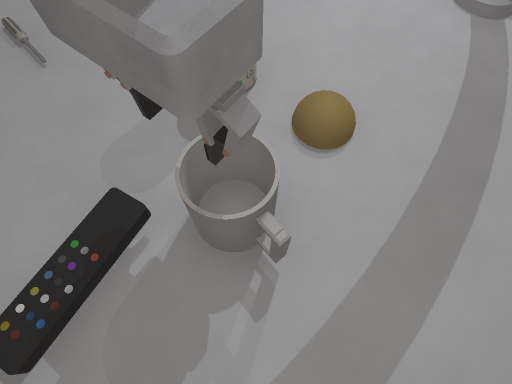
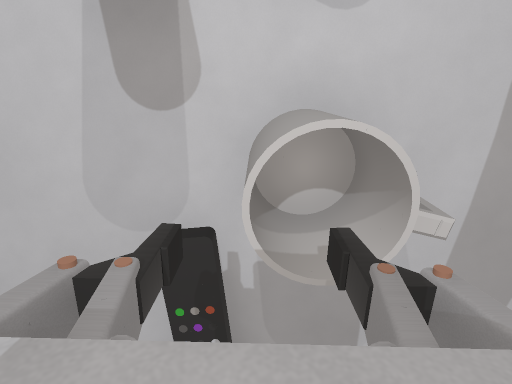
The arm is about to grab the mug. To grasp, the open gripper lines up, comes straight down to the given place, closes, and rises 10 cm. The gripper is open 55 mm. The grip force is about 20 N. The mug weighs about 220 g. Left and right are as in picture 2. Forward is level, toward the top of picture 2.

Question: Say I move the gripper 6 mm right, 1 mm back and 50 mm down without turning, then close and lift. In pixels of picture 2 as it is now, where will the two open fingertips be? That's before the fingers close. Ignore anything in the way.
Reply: (215, 200) and (318, 202)

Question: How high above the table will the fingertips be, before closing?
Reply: 63 mm

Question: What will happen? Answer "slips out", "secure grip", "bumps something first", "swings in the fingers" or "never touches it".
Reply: secure grip

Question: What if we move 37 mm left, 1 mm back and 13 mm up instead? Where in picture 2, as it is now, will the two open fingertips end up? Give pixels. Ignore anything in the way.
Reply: (67, 260) and (228, 264)

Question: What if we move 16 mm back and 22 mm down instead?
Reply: (196, 249) and (315, 252)

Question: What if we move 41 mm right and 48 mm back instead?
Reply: (288, 343) and (417, 347)

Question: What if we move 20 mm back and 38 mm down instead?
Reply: (202, 241) and (309, 244)

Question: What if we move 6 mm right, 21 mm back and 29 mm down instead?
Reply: (211, 253) and (323, 256)

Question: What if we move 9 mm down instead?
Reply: (187, 231) and (323, 234)

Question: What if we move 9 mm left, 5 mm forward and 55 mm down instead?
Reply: (190, 185) and (291, 188)

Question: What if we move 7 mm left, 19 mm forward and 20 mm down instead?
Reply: (174, 179) and (305, 182)
